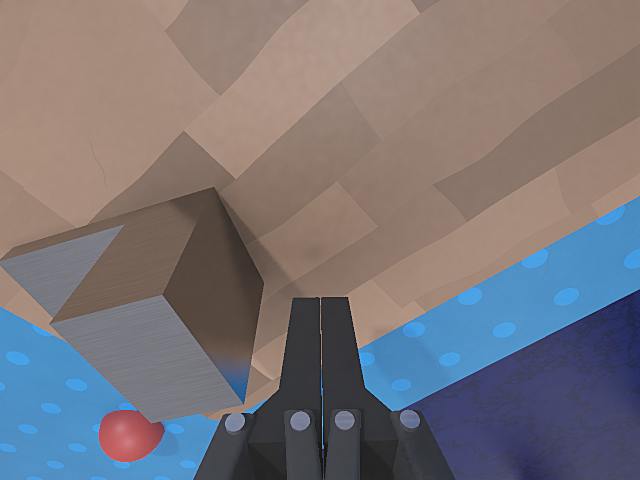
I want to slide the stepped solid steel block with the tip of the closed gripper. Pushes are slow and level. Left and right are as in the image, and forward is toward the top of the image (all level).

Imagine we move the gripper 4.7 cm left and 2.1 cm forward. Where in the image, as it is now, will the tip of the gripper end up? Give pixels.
[172, 274]

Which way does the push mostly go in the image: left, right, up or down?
left

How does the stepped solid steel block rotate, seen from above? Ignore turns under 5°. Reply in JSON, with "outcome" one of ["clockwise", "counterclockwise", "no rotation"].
{"outcome": "counterclockwise"}

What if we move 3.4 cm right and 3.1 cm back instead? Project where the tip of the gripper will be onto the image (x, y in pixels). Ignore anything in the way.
[405, 376]

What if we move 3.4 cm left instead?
[222, 322]

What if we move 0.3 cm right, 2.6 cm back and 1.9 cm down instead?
[328, 330]

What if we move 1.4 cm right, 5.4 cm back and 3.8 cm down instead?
[347, 339]

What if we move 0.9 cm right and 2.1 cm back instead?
[344, 360]

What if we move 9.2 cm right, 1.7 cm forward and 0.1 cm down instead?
[603, 279]

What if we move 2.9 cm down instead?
[319, 268]
